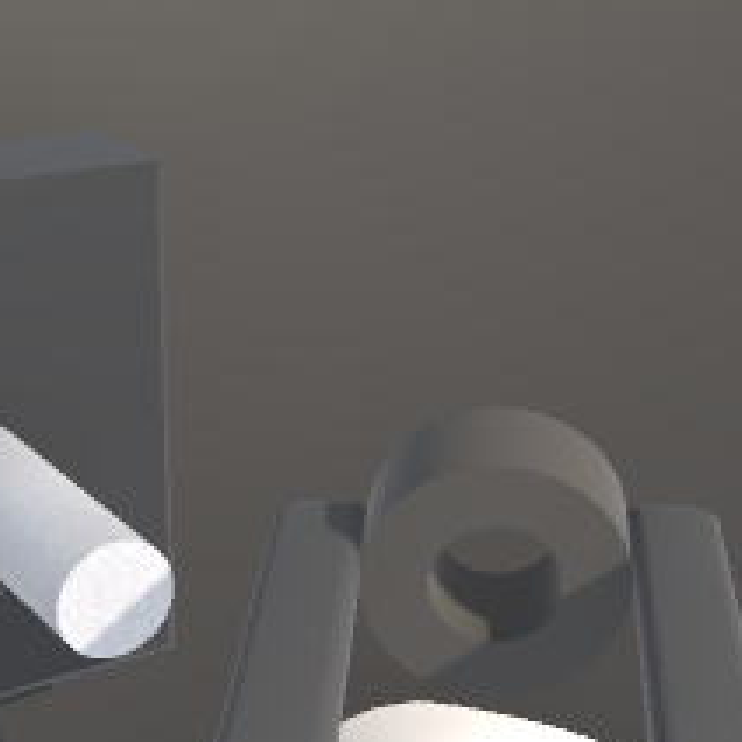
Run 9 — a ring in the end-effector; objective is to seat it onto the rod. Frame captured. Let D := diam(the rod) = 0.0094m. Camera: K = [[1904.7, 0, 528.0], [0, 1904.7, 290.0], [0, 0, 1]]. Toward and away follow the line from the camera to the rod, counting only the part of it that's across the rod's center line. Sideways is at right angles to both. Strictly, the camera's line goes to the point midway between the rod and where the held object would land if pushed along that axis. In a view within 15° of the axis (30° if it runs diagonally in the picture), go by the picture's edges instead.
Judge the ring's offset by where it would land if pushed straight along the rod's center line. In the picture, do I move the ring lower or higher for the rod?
Move it lower in the picture.
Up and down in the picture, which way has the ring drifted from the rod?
Up
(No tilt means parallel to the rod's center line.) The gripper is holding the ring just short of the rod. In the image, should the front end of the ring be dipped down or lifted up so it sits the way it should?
down
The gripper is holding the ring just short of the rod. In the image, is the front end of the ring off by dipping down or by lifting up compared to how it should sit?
up
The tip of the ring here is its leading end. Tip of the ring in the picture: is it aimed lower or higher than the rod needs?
higher
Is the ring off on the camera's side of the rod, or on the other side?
the other side
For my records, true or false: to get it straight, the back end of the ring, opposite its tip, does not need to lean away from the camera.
False
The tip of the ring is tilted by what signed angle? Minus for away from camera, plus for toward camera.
-23°
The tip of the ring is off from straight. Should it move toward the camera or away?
toward
